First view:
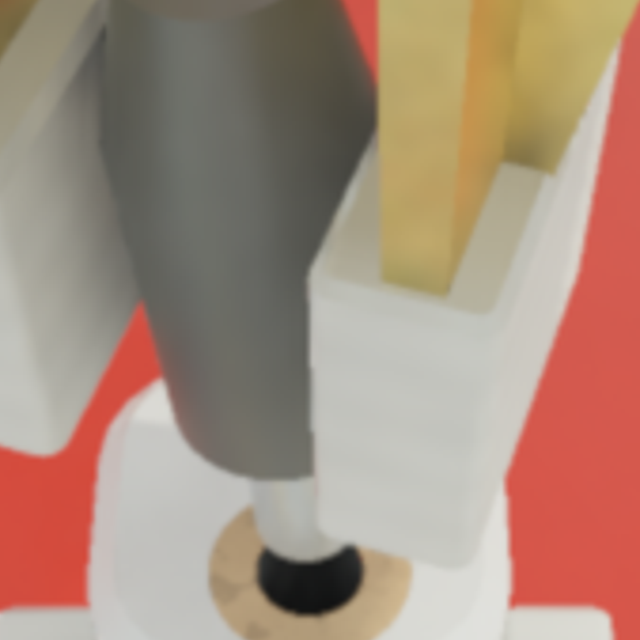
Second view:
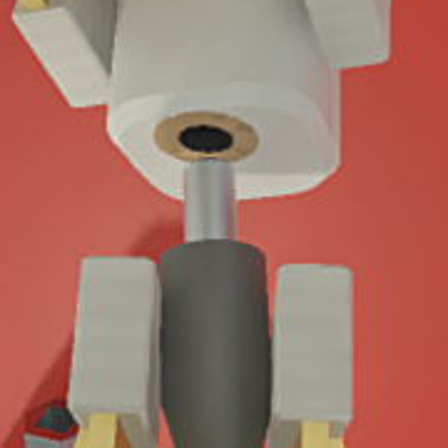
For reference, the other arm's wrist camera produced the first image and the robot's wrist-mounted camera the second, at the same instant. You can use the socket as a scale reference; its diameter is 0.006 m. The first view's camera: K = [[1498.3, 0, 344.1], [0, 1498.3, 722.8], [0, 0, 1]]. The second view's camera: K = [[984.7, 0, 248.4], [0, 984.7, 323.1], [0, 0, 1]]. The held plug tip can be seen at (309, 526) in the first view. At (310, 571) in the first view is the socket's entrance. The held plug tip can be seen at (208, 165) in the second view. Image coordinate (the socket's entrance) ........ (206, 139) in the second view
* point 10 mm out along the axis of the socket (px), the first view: (305, 458)
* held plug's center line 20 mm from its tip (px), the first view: (261, 242)
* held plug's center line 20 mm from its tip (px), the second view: (215, 345)
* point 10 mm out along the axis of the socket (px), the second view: (201, 225)
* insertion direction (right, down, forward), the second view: [0.03, -0.94, 0.33]
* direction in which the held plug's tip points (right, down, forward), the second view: [-0.05, -0.94, 0.33]
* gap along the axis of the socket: 2.5 mm
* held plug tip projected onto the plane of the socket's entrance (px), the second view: (209, 144)
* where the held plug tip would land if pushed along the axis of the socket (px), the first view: (310, 552)
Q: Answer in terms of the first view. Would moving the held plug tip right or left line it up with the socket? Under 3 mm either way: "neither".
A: neither
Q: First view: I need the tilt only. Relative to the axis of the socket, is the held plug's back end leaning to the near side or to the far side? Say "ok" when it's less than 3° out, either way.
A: ok
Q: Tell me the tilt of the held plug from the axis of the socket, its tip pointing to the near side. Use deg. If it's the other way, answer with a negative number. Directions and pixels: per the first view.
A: 1
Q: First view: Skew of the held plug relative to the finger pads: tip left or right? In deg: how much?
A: 5° right
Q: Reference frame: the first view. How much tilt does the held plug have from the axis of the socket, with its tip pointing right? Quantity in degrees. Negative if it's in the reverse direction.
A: 4
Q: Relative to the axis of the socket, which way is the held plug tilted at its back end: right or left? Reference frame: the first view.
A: left
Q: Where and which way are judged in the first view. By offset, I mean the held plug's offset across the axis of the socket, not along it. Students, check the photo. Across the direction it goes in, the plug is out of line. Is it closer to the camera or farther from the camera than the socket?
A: Farther
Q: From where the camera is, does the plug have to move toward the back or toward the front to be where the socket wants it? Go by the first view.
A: front
